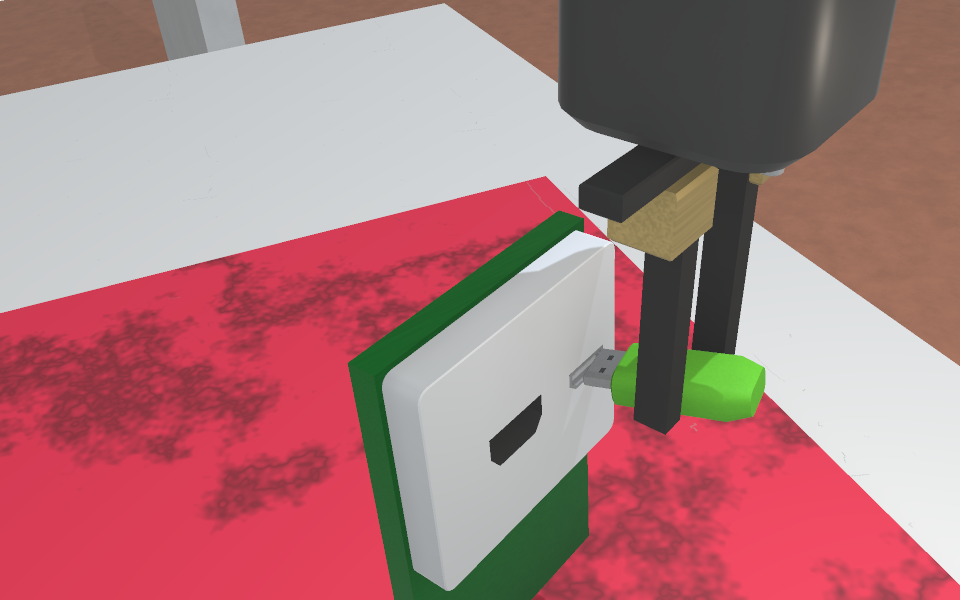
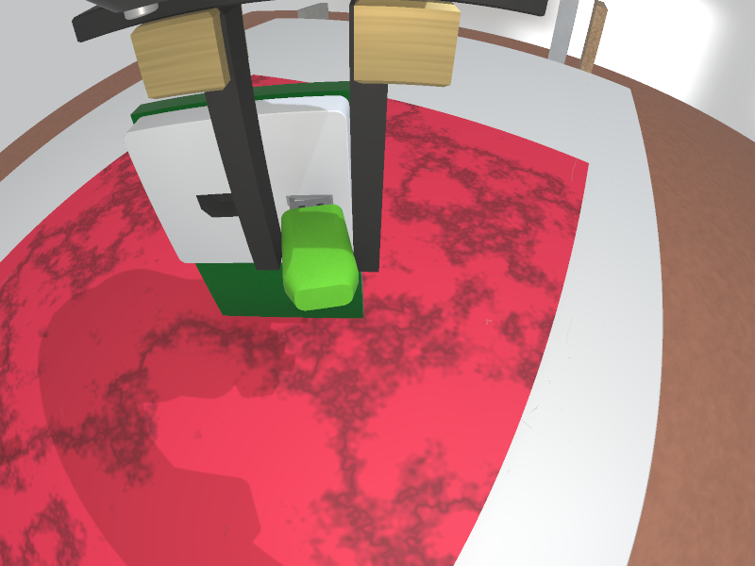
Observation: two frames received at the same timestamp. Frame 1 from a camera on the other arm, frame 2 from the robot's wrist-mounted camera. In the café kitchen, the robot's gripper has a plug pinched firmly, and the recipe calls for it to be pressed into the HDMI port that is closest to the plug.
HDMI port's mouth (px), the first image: [586, 369]
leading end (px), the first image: [593, 368]
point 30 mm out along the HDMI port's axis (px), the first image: [682, 410]
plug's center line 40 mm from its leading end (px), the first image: [737, 388]
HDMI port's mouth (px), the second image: [310, 202]
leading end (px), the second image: [310, 204]
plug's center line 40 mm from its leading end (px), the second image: [321, 284]
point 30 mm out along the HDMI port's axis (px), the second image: [297, 268]
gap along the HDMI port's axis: 0.2 cm
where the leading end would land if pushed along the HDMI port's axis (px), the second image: [311, 201]
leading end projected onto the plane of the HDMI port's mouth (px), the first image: [587, 366]

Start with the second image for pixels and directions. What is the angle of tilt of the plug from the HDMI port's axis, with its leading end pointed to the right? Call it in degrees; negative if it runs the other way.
-10

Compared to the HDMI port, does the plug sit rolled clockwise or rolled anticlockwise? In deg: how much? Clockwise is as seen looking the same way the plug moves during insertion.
clockwise, 1°

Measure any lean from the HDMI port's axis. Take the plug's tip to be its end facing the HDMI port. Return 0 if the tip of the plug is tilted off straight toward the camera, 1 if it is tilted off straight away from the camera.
1

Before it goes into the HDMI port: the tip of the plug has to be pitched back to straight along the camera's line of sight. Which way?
Toward the lens

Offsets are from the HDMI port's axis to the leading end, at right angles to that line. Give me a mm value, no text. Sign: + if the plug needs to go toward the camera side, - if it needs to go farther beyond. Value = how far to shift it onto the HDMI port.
-1

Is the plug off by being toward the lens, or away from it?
Toward the lens, 1 mm.
